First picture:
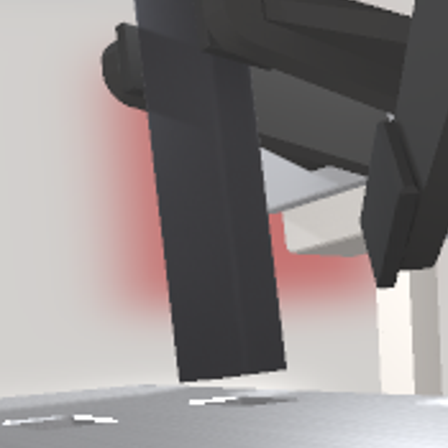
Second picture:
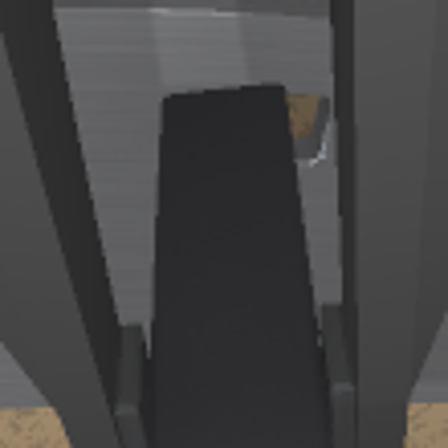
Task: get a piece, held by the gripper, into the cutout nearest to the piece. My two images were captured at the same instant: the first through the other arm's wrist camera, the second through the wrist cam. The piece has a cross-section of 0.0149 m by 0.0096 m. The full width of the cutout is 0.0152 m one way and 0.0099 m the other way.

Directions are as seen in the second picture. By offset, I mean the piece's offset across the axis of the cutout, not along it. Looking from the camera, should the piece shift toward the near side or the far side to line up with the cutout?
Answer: Far side

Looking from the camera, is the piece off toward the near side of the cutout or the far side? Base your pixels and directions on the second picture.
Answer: Near side

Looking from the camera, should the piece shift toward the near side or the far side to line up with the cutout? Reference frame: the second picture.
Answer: Far side

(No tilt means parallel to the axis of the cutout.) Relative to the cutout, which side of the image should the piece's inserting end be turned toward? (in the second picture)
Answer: Left

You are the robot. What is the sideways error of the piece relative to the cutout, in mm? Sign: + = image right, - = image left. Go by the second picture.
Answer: -4.7 mm

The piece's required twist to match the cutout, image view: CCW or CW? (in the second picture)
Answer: CW

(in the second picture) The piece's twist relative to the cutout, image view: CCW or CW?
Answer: CCW
